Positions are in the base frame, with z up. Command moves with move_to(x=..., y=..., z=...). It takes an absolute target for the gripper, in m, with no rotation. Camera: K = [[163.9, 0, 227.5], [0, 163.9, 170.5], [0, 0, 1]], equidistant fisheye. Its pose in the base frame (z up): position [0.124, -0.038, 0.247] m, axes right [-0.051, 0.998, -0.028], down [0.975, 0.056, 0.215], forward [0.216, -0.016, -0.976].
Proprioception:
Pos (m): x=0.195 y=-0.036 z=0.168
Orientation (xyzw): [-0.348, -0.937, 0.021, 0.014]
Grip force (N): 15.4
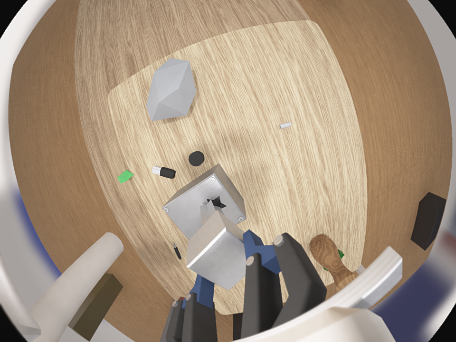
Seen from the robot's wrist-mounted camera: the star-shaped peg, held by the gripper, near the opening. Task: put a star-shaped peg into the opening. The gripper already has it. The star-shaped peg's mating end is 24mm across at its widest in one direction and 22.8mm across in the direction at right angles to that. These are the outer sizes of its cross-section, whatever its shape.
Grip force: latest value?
15.4 N

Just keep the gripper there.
move_to(x=0.195, y=-0.036, z=0.168)
